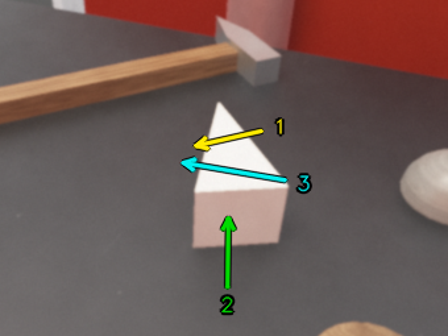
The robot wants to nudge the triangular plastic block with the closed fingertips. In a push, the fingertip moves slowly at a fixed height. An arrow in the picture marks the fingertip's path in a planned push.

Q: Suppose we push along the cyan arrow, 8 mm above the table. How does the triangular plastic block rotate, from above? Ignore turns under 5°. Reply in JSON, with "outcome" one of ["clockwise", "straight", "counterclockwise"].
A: {"outcome": "counterclockwise"}
